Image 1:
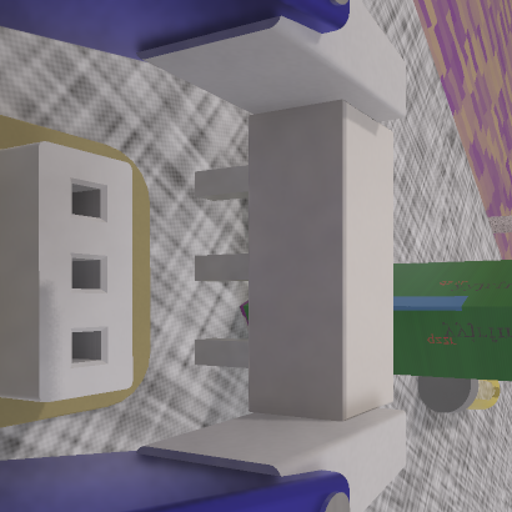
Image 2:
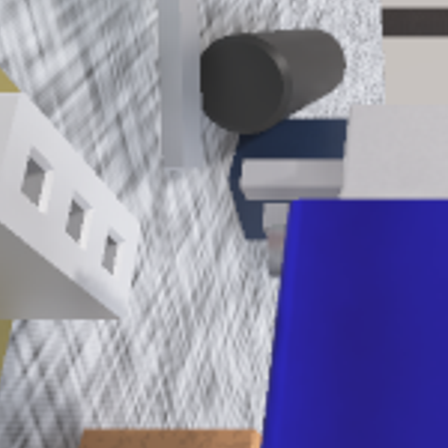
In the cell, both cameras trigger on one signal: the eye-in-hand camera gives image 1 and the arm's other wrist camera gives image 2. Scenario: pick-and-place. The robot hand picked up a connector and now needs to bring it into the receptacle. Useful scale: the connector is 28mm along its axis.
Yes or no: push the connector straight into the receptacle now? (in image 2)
Yes. It's lined up and straight, so guide it straight in.
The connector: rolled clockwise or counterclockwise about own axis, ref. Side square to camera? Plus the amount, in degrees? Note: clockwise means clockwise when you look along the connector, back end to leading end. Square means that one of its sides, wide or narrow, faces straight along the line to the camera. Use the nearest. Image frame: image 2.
23.8° clockwise
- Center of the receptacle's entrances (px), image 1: (89, 273)
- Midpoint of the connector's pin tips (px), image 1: (204, 268)
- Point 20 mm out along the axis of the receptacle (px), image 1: (179, 270)
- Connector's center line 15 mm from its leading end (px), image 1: (289, 266)
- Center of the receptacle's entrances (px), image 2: (79, 220)
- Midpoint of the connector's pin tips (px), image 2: (266, 220)
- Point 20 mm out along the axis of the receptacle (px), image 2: (229, 220)
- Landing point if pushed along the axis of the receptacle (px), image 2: (79, 220)
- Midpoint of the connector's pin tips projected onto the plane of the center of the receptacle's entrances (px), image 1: (89, 273)
